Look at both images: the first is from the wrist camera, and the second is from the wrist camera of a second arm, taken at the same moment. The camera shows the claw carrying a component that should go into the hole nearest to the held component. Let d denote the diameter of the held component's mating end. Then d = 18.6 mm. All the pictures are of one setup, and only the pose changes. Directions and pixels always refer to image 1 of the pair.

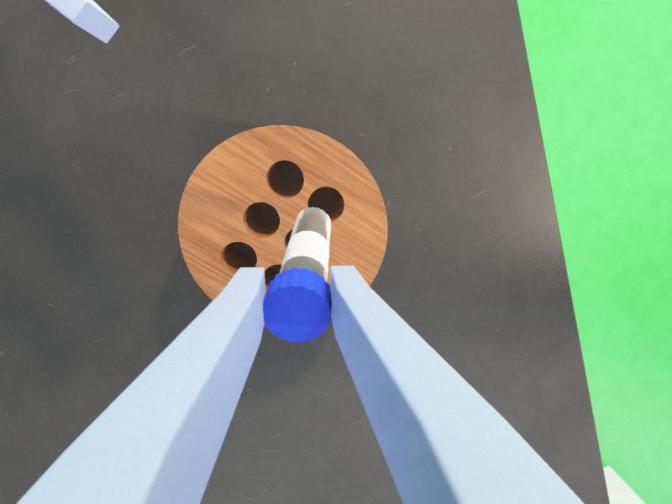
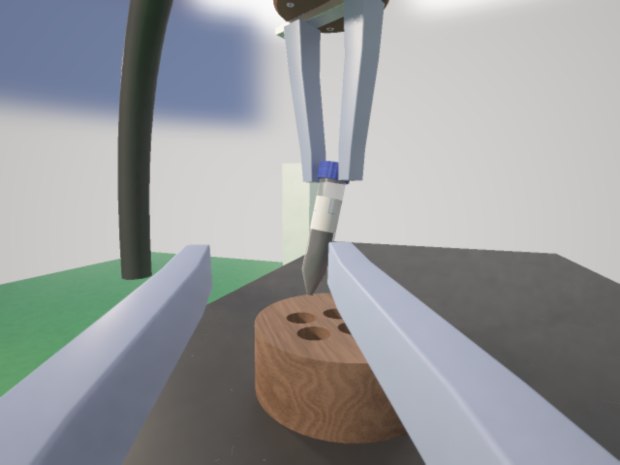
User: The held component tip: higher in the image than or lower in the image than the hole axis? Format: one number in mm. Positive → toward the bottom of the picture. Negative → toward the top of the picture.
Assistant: 1
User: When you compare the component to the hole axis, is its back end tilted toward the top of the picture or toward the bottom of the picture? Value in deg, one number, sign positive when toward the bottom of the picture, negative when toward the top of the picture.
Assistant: 11
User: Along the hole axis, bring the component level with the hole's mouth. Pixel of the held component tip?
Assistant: (314, 207)
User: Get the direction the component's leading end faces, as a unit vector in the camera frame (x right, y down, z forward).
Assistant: [0.01, -0.46, 0.89]
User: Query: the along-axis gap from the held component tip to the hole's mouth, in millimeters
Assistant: 19

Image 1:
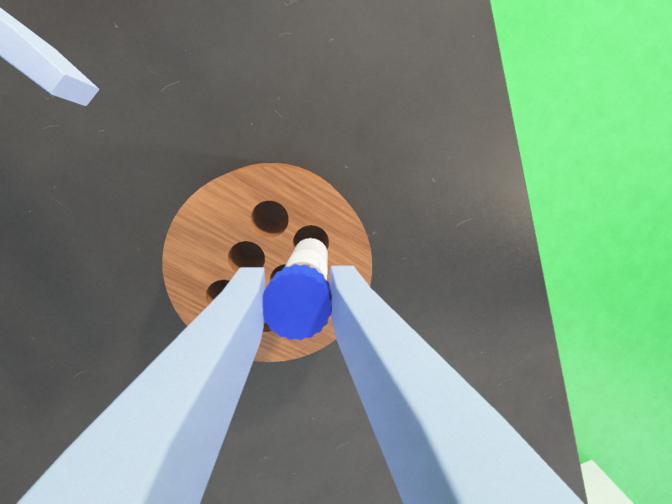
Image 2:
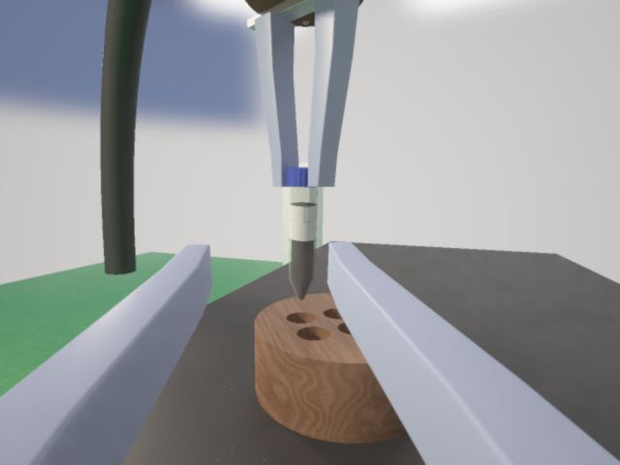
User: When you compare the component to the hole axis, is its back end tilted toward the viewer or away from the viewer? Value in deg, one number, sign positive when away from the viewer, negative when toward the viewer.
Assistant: -5
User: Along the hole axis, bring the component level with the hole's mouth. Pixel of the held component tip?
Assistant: (311, 242)
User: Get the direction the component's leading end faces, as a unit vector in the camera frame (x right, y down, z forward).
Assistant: [-0.02, -0.22, 0.98]
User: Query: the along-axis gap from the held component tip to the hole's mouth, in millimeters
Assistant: 14

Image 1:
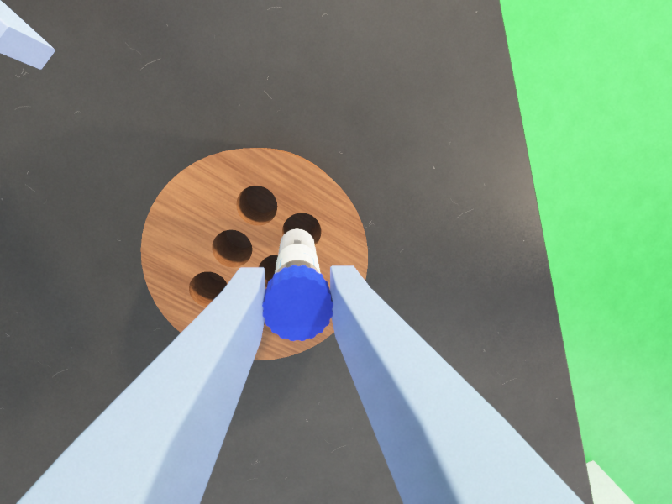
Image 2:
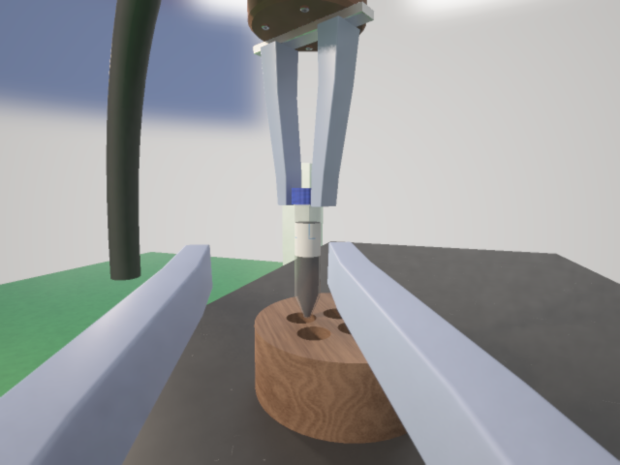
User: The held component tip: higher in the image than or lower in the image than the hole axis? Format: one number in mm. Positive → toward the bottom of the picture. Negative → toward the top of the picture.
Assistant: 4
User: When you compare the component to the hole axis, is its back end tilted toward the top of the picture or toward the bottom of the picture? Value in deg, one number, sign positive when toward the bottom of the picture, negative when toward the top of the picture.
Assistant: 0
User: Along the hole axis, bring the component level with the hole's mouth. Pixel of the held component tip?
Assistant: (297, 238)
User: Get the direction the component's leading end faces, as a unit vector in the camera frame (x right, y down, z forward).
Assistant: [-0.11, -0.29, 0.95]
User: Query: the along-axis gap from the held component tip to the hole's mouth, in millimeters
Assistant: 0
